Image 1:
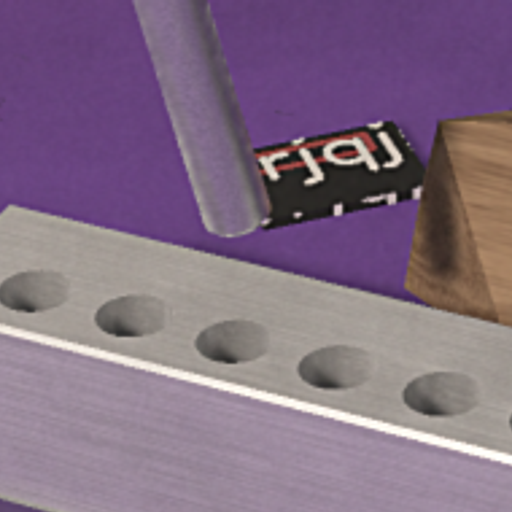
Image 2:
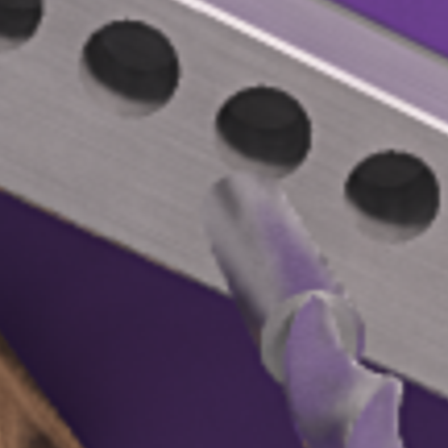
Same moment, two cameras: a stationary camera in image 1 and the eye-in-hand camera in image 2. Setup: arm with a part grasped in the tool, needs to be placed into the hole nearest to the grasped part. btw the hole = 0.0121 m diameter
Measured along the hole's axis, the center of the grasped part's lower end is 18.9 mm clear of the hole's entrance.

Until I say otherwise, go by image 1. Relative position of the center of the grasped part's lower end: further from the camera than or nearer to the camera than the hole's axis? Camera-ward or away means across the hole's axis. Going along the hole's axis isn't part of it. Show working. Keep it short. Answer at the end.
Image 1: leading end at [239, 220], hole at [234, 341]
Image 2: leading end at [242, 212], hole at [262, 134]
Let g be the gap along the axis, d the offset away from image 1's camera, and s the offset to the right in image 1
s ≈ 2.1 mm
In image 1 it looks 17.9 mm out along the axis: 0.84 g + 0.54 d = 17.9
In image 2 it looks 9.1 mm out along the axis: 0.27 g + 0.94 d + 0.19 s = 9.1
Solving: g = 18.8 mm, d = 3.8 mm
Final answer: Further

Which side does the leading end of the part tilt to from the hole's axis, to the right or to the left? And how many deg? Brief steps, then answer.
Leading end at [239, 220]
30 mm back along its center line: [185, 49]
If it were straight, that would be at [226, 44]
The difference has a component of 40.7 px to the left
At about 6.88 px/mm, that's 40.7 / 6.88 = 5.9 mm
Its rear end leans asin(5.9 / 30) = 11° that way, so its leading end points to the right
Final answer: 11° right

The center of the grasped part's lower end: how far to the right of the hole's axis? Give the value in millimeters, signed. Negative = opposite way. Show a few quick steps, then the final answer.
Leading end at [239, 220], hole at [234, 341]
Gap along the axis ≈ 18.9 mm
Pushed straight in, it lands at [247, 327]
Its miss has a component of 13.7 px to the right
Scale that way ≈ 6.58 px/mm
Offset = 13.7 / 6.58 = 2.1 mm
Final answer: 2.1
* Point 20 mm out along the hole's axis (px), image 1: [226, 228]
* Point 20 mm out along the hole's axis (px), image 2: [257, 182]
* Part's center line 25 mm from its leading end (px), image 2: [281, 284]
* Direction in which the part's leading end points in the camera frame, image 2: [-0.23, -0.38, 0.89]
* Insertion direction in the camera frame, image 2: [-0.04, -0.40, 0.92]
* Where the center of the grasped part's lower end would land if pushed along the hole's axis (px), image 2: [248, 165]
